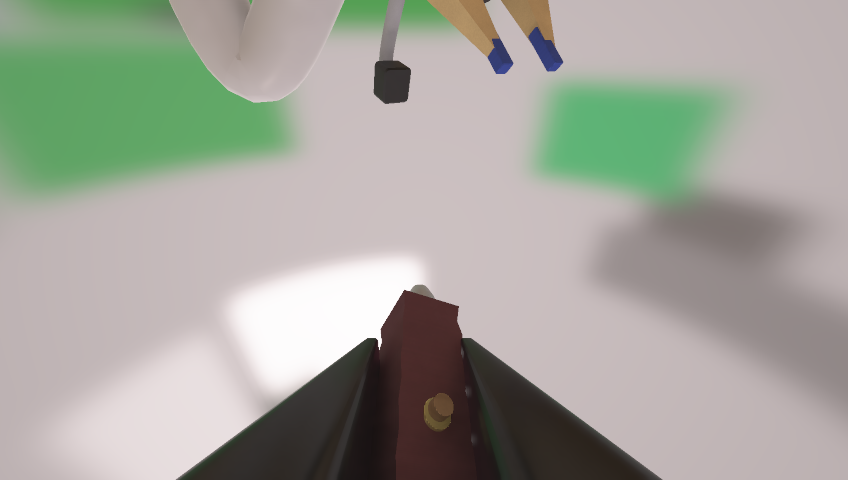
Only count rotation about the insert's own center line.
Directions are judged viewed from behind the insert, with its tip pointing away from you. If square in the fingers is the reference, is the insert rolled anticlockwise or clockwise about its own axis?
clockwise
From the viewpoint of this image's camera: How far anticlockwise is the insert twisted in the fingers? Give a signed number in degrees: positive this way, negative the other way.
-24
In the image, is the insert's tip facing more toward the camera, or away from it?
away
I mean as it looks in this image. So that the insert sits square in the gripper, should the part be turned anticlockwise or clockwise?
anticlockwise
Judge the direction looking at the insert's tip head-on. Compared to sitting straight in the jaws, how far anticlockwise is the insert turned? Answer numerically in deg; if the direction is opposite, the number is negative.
24
